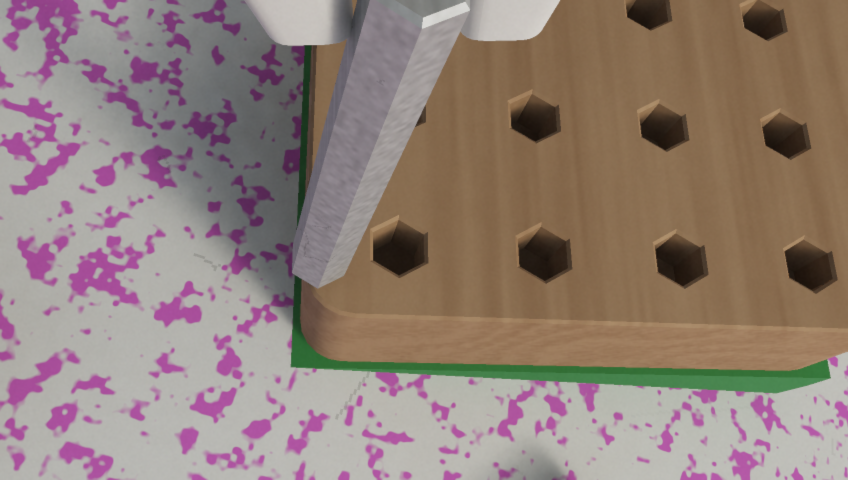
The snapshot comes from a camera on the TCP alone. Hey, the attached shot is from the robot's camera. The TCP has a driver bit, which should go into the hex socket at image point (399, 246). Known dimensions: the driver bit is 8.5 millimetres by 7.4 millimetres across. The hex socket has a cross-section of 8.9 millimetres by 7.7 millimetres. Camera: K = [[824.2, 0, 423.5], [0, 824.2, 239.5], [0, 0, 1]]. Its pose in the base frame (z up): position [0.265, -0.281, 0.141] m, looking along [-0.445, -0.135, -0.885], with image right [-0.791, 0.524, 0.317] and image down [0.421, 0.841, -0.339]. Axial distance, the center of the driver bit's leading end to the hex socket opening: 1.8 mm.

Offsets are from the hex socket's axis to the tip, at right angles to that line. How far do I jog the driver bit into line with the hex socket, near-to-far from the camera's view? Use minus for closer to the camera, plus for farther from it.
+6.2 mm

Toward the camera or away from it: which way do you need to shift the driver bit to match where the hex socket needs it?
Away

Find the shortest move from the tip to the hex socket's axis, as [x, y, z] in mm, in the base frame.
[-11.8, 3.4, 1.9]

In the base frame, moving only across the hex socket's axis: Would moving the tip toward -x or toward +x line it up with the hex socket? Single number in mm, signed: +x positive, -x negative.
-11.8

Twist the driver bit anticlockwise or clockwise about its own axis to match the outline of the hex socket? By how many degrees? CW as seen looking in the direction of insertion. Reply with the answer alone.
0°

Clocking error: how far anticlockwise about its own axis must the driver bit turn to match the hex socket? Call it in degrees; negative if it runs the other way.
0

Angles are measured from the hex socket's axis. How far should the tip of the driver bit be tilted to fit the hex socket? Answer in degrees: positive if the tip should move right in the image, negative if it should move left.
+4°

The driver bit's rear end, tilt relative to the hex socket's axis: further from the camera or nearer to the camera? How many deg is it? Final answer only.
Further, 1°

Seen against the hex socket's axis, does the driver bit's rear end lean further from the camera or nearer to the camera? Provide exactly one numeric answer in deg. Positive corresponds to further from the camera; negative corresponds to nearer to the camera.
1

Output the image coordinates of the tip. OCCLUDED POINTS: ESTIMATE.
(318, 261)

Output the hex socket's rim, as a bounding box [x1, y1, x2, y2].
[373, 219, 424, 272]

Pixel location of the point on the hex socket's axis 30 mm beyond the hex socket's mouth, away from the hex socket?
(434, 156)

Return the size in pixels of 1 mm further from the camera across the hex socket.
6.3

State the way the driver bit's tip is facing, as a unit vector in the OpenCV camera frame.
[-0.23, 0.35, 0.91]

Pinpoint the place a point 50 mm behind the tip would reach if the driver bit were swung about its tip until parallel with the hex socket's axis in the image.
(343, 73)

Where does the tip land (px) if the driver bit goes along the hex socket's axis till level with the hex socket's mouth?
(317, 265)
